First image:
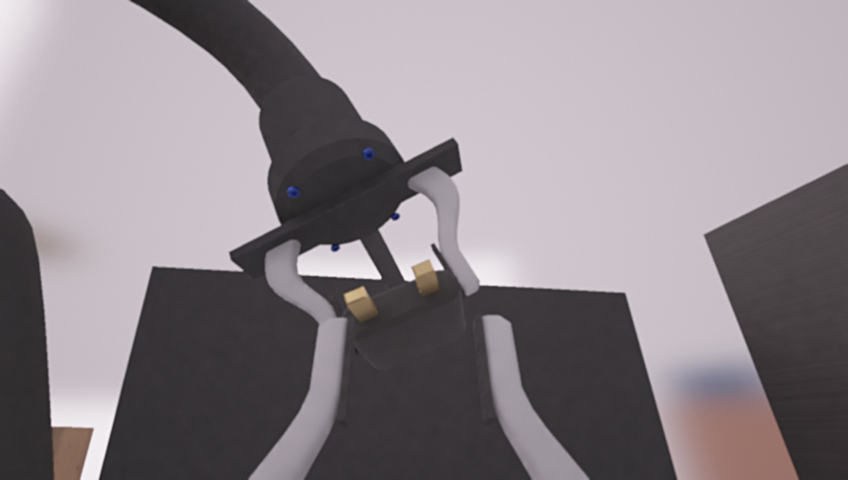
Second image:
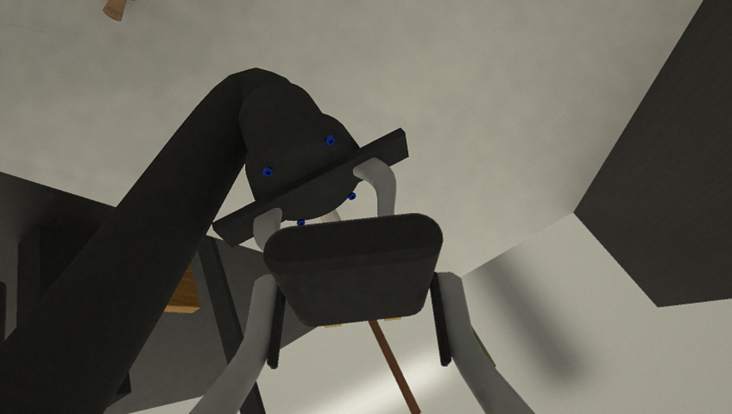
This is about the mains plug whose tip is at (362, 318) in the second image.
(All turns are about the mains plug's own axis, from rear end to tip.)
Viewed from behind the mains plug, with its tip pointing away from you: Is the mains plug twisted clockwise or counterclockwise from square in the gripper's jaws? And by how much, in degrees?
5° counterclockwise
